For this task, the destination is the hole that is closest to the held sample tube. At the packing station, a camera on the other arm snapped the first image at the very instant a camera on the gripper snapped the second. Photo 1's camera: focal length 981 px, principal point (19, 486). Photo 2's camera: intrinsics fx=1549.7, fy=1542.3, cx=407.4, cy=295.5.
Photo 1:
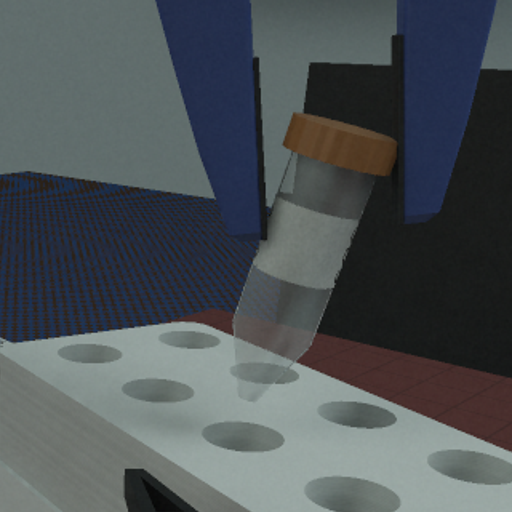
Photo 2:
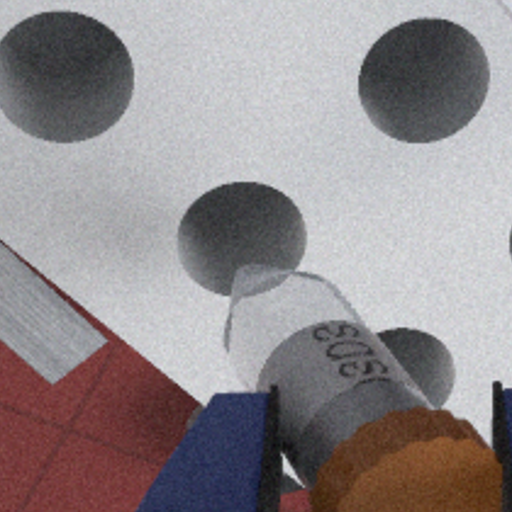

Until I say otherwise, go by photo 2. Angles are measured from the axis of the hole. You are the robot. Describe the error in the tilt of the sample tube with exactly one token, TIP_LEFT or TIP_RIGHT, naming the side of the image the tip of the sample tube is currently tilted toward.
TIP_LEFT

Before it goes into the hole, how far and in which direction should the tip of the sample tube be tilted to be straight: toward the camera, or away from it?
2° away from the camera

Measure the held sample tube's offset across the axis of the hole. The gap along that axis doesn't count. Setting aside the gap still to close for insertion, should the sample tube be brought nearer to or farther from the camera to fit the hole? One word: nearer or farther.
nearer
